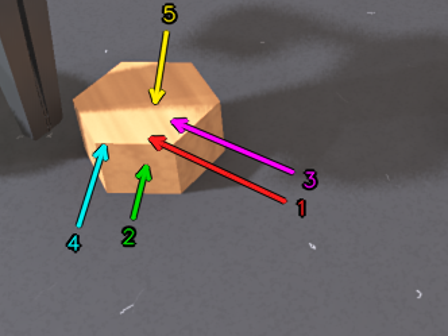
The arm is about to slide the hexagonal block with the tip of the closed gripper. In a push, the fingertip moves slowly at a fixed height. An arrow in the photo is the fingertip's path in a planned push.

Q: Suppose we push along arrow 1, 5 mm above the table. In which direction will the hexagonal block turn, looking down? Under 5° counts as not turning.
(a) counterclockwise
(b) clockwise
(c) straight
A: c
